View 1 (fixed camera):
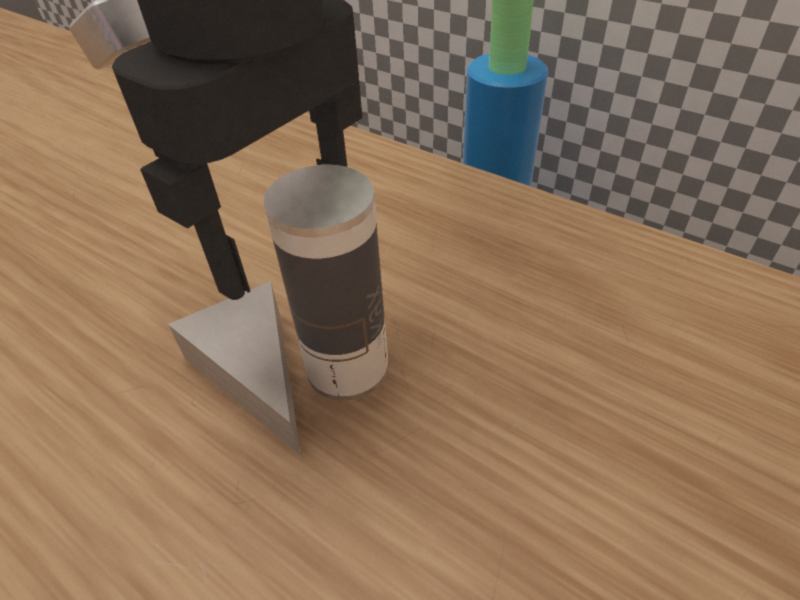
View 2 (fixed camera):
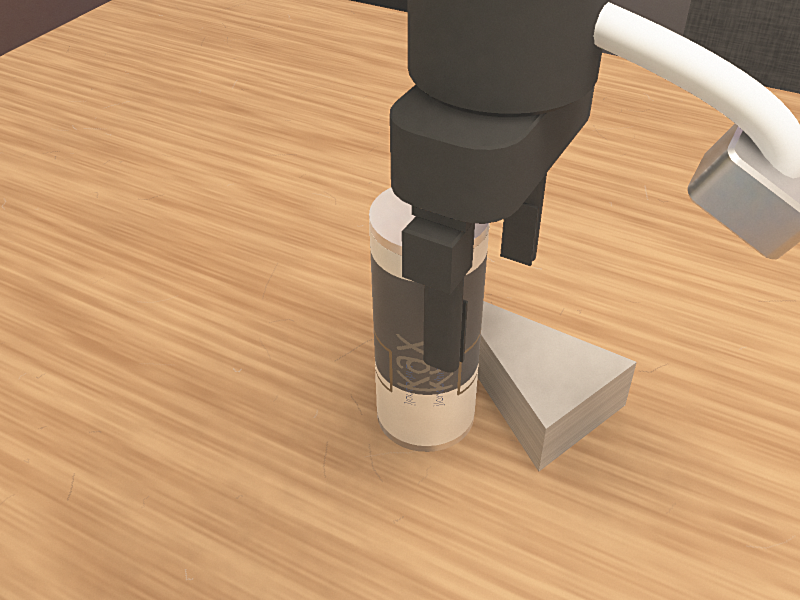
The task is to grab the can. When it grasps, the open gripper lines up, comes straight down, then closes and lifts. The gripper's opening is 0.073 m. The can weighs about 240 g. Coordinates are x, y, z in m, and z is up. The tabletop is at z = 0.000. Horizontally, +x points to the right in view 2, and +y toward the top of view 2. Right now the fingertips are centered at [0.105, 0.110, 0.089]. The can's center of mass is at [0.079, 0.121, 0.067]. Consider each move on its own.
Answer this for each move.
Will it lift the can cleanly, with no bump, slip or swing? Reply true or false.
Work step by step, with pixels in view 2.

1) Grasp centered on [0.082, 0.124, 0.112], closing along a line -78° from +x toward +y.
Open fingertips: [416, 203] and [454, 299]
Their height above the table: 0.112 m
Way in: clear.
The fingers overlap it by 0.022 m from their tips.
Width at the pads: 0.052 m
Once gripped, the pads press on it head-on.
Weight: about 240 g
Center of mass: [427, 324], 0.003 m horizontally from the middle of where it's gripped
The pads can hold that.
Answer: true

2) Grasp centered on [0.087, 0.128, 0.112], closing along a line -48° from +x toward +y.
Open fingertips: [393, 208] and [503, 279]
Their height above the table: 0.112 m
Way in: clear.
The fingers overlap it by 0.022 m from their tips.
Width at the pads: 0.052 m
Once gripped, the pads press on it about 5° from head-on.
Weight: about 240 g
Center of mass: [427, 324], 0.011 m horizontally from the middle of where it's gripped
The pads can hold that.
Answer: true

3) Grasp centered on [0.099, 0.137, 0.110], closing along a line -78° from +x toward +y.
Open fingertips: [449, 191] and [491, 283]
Their height above the table: 0.110 m
Way in: clear.
The fingers overlap it by 0.024 m from their tips.
They meet a corner or a slope.
That's too steep for friction to hold.
Answer: false
